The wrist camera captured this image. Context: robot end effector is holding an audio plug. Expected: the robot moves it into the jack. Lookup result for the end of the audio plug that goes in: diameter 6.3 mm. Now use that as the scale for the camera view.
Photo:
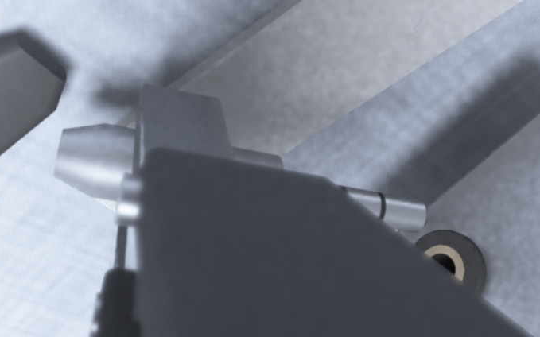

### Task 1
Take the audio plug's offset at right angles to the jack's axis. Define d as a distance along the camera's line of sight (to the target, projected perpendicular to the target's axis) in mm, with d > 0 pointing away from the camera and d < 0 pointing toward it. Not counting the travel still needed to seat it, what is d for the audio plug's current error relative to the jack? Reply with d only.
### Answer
-2.7

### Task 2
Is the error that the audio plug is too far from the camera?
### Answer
No

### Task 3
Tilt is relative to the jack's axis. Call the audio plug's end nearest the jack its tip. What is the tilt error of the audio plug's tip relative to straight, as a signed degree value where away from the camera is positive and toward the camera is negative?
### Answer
-21°

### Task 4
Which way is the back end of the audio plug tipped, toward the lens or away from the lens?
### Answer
Away from the lens

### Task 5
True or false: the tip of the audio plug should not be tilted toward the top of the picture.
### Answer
True
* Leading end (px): (420, 216)
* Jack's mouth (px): (440, 269)
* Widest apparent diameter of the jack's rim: 34 px
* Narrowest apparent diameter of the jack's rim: 31 px
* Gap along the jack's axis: 15.4 mm
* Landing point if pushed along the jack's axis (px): (466, 237)
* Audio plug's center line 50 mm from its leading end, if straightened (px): (218, 125)
